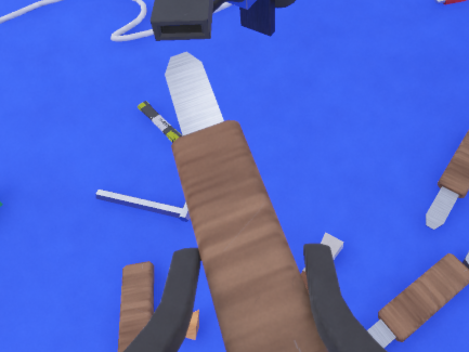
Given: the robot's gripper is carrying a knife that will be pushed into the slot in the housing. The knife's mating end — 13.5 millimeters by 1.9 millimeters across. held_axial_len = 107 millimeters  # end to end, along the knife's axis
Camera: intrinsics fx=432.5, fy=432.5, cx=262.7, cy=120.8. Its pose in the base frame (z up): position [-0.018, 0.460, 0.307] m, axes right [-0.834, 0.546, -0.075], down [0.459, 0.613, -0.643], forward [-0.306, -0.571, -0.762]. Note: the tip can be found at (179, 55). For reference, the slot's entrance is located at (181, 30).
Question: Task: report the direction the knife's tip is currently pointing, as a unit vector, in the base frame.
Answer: [-0.24, -0.97, 0.05]

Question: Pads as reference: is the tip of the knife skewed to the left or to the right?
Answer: left

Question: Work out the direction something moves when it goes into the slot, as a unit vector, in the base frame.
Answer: [-0.53, -0.85, 0.03]

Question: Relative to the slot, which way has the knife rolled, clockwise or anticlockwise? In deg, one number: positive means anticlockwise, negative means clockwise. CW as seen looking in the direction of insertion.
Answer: 6

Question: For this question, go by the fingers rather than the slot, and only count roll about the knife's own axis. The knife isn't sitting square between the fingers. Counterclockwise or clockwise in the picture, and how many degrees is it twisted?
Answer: Counterclockwise, 6°

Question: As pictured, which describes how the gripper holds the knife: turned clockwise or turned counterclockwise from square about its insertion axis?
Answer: It's held turned counterclockwise from square.

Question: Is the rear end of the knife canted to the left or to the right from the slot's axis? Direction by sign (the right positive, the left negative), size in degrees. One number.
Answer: 17

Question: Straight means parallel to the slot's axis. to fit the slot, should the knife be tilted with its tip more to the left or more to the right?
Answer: right

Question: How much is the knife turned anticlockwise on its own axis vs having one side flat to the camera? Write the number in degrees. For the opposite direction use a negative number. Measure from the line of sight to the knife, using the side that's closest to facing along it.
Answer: 2

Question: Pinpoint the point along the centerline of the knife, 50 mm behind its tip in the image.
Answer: (216, 165)

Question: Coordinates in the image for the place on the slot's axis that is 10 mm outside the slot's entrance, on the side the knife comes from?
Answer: (178, 48)

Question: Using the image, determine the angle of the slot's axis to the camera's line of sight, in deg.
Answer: 40°

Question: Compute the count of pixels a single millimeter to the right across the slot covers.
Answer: 2.7

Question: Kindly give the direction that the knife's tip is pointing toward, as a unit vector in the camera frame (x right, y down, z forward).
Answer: [-0.33, -0.74, 0.59]

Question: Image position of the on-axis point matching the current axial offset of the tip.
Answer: (178, 51)

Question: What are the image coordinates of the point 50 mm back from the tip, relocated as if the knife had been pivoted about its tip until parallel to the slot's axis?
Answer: (162, 173)

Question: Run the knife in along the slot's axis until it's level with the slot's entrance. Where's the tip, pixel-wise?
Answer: (181, 34)

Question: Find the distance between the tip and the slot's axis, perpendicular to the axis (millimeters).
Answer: 1.8 mm
